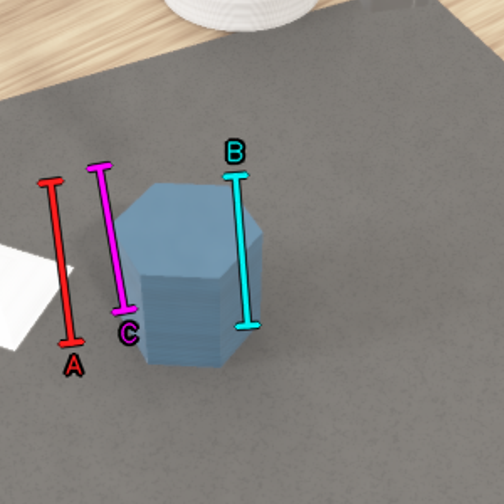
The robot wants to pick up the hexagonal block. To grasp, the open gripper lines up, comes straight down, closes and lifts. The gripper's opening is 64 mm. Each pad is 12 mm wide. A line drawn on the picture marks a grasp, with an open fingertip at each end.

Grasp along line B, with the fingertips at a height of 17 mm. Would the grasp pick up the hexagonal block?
No.
